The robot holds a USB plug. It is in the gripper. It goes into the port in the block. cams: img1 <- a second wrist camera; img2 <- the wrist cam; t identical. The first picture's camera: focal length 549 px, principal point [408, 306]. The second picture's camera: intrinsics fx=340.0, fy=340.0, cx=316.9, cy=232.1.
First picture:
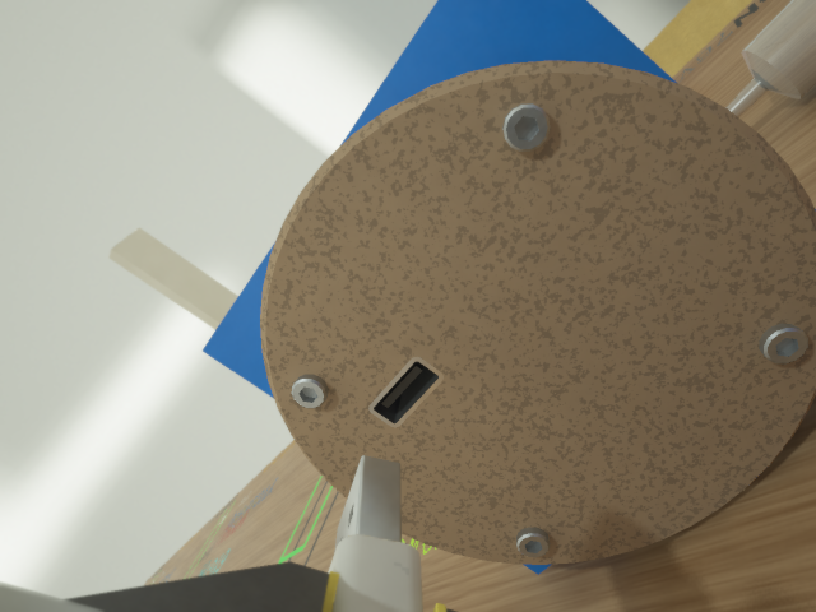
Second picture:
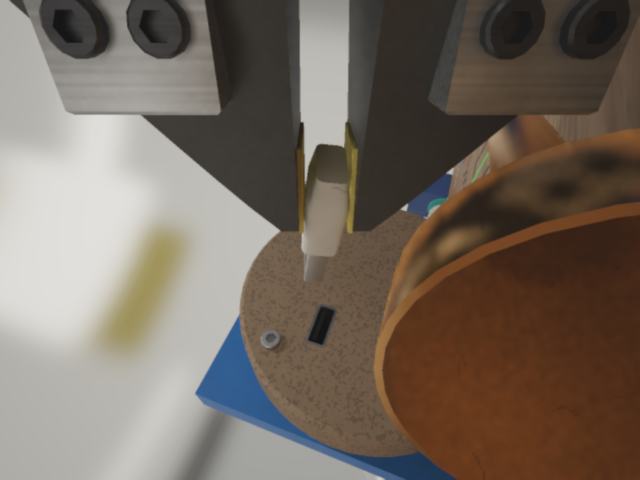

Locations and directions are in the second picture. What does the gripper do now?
Tilt the USB plug's tail end 8° left, pivoting on its tip. Roll it 20° clockwise, as seen from its tail end. Shift the USB plug 2.3 mm right and 3.1 mm to the near side. Then slide it straight in.

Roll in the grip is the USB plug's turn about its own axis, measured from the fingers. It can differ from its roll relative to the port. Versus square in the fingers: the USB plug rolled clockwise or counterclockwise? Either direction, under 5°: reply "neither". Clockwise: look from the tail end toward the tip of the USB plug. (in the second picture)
neither
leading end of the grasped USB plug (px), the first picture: [368, 496]
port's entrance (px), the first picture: [405, 393]
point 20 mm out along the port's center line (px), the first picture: [388, 476]
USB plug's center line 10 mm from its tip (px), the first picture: [363, 572]
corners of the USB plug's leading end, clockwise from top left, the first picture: [362, 453], [401, 461], [373, 535], [337, 528]
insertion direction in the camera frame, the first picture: [0.11, -0.40, 0.91]
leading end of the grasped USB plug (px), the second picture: [312, 262]
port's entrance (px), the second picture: [321, 324]
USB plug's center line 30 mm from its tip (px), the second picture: [331, 166]
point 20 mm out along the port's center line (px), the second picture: [321, 289]
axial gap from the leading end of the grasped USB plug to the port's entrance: 27.7 mm
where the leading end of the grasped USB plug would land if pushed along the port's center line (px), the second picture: [314, 315]
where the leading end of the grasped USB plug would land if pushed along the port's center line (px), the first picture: [397, 373]

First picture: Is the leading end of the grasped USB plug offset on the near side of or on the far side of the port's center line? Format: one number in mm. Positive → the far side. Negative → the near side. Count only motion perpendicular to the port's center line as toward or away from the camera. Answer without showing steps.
-3.3

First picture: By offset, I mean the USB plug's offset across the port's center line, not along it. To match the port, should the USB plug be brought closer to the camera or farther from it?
Farther
